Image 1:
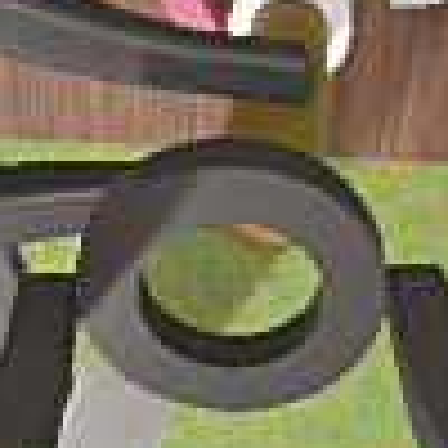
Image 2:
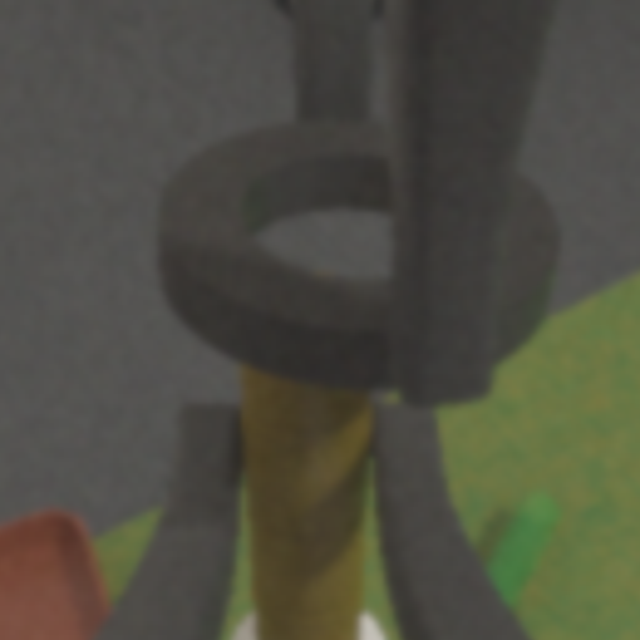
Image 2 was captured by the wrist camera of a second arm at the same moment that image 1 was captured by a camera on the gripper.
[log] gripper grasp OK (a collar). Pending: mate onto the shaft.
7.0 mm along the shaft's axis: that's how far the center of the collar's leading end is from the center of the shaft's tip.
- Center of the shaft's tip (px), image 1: [263, 210]
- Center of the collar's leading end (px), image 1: [232, 265]
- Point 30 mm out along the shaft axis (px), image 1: [243, 346]
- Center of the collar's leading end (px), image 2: [355, 270]
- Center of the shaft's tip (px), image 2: [306, 305]
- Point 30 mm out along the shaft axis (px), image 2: [305, 60]
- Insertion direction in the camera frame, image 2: [-0.02, 0.73, 0.68]
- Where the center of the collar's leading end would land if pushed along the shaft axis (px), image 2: [354, 322]
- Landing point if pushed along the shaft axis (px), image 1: [237, 237]
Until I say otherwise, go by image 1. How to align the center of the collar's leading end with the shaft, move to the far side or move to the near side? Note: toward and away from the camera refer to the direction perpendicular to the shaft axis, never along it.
Near side
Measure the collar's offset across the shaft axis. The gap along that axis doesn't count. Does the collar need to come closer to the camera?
Yes.
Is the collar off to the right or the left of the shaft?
It's off to the left.
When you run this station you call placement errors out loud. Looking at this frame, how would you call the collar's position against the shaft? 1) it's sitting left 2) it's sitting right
1
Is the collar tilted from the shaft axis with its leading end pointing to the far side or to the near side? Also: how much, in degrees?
Near side, 3.3°
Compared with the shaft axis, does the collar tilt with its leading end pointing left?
Yes
